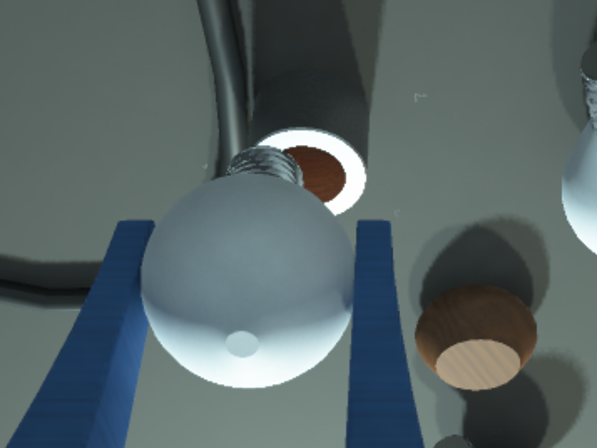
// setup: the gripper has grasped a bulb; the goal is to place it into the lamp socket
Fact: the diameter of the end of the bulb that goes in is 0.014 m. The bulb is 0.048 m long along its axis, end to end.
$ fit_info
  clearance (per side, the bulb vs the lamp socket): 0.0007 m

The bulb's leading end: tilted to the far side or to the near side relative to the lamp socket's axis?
Far side
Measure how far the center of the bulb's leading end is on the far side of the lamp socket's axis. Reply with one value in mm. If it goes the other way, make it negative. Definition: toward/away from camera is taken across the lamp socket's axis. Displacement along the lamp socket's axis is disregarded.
-7
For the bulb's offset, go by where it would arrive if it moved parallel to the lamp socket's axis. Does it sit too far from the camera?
No.
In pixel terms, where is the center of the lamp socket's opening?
(305, 176)
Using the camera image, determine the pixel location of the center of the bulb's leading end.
(264, 179)
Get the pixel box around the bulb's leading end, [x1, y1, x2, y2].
[226, 144, 302, 212]
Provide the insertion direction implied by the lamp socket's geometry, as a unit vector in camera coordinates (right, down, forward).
[0.00, -0.73, 0.69]
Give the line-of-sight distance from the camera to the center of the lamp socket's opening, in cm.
17.9 cm
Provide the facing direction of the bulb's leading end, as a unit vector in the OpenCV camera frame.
[-0.06, -0.52, 0.85]
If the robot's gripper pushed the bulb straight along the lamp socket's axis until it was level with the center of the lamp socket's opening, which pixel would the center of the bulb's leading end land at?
(269, 145)
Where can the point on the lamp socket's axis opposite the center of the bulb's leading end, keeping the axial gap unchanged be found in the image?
(302, 210)
